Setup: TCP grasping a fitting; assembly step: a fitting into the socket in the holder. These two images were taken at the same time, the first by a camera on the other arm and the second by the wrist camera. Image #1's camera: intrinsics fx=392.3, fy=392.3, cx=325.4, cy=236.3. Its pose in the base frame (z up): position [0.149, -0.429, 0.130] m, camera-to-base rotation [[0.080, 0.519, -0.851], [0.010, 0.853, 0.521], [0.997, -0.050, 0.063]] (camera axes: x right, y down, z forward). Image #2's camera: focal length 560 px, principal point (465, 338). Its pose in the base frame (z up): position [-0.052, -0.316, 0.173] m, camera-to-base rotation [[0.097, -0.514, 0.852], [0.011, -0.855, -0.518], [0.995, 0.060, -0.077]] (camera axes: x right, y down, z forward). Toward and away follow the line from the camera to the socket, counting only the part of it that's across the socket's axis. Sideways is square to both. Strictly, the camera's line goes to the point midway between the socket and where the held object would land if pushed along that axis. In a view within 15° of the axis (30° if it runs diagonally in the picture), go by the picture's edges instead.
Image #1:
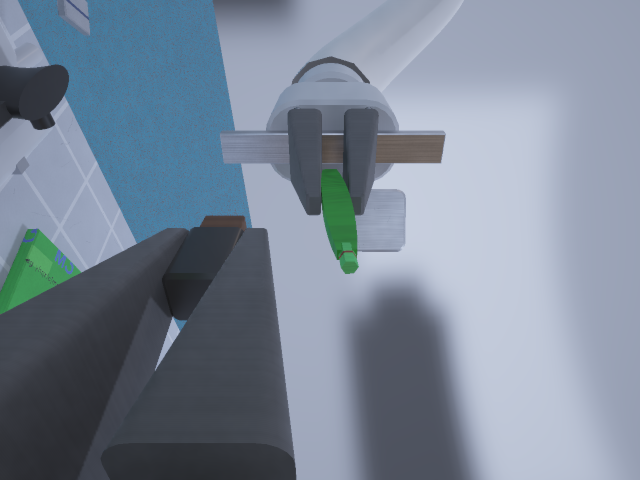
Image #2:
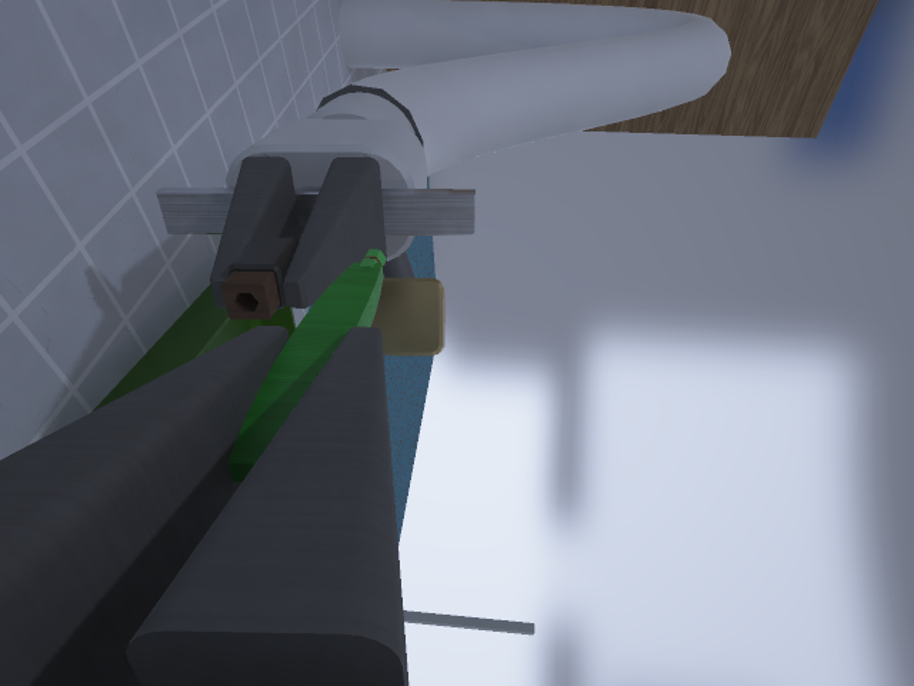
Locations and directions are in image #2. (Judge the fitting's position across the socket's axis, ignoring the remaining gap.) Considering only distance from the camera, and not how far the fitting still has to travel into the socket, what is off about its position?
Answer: It is too close to the camera

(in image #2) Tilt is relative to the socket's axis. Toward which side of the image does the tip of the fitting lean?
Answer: Right

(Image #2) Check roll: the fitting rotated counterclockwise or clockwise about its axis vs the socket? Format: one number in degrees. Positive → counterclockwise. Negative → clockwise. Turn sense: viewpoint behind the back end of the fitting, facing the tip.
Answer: 0

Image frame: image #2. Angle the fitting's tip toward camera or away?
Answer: away

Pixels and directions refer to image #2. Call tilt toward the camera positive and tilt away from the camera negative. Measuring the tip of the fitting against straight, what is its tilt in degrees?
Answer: +3°
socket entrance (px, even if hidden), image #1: (227, 231)
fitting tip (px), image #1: (349, 267)
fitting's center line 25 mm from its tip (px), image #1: (340, 222)
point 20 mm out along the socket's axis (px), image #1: (241, 197)
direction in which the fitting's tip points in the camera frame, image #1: [0.08, 0.53, -0.85]
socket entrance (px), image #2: (246, 302)
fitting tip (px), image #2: (375, 258)
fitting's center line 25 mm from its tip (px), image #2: (345, 311)
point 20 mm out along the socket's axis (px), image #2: (212, 347)
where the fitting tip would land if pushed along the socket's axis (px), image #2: (376, 257)
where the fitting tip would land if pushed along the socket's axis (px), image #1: (350, 268)

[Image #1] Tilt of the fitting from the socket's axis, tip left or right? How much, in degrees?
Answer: 4° right

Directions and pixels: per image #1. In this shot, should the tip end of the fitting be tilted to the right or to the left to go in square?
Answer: It should be tilted to the left.
